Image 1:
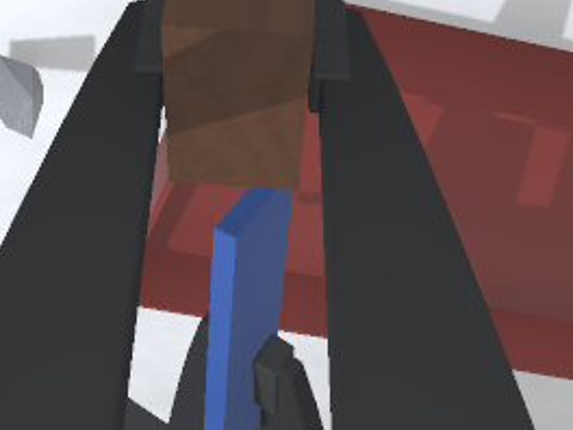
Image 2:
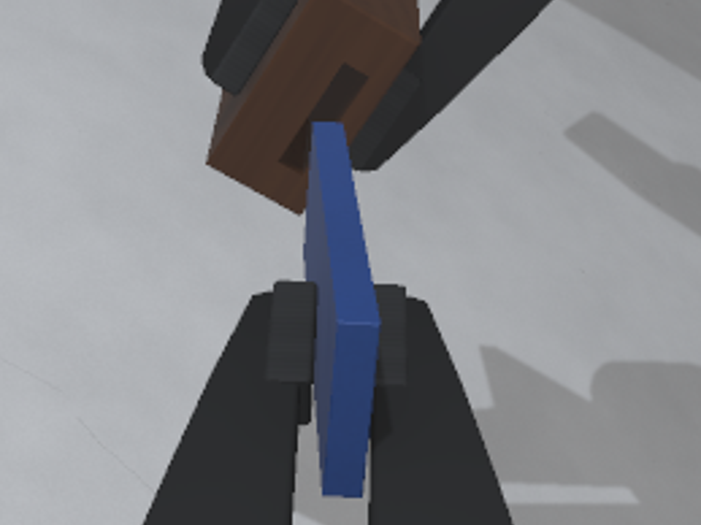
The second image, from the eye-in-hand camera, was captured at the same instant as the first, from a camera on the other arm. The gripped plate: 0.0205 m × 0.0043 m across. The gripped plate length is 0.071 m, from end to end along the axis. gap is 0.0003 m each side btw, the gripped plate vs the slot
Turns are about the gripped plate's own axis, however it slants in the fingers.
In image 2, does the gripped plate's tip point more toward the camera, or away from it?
Away
